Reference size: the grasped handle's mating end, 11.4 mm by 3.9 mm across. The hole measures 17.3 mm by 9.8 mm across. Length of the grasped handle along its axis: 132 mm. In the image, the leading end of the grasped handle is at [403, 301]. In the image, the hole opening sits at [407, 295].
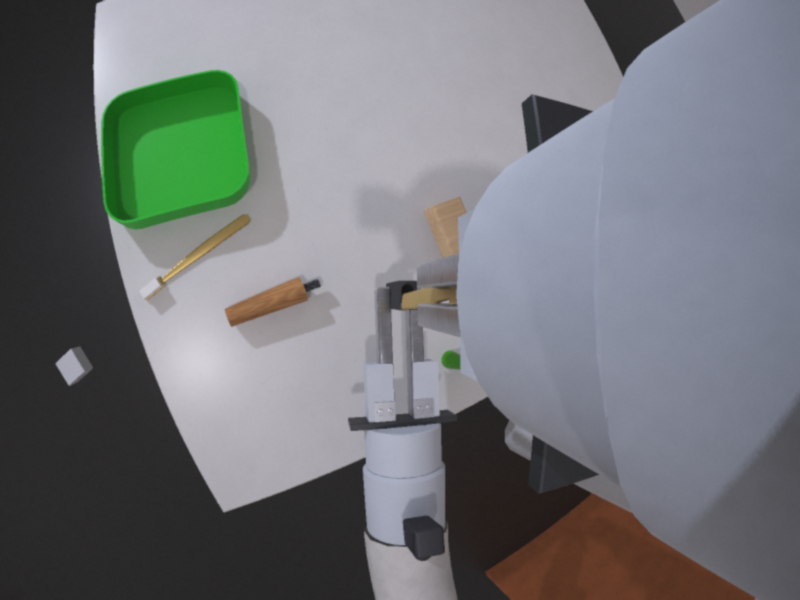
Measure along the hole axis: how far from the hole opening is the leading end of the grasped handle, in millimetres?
Hard to tell from nearly end-on: about 0 to 19 mm. A side view would settle it.
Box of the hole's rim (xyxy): [401, 283, 414, 306]
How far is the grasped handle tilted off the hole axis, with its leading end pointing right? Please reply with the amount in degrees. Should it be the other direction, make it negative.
0.7
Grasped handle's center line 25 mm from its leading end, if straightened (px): [412, 302]
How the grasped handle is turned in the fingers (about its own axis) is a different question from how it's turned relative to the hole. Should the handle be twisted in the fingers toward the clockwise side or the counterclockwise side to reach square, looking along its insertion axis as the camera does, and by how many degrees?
the counterclockwise side, 9.5 degrees
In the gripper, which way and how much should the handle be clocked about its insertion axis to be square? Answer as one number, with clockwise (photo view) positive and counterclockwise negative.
-9.5°
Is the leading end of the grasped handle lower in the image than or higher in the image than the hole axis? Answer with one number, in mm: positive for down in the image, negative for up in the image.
4.8
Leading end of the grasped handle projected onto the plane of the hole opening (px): [400, 301]
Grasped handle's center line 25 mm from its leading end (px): [411, 300]
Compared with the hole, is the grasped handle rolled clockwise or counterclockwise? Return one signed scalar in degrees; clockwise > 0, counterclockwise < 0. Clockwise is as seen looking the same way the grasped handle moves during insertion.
9.5
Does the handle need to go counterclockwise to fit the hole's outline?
Yes
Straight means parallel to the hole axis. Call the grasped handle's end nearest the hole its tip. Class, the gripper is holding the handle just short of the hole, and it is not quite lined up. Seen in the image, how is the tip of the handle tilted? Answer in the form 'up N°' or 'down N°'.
down 2.7°
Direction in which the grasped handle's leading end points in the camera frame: [-0.20, 0.04, 0.98]
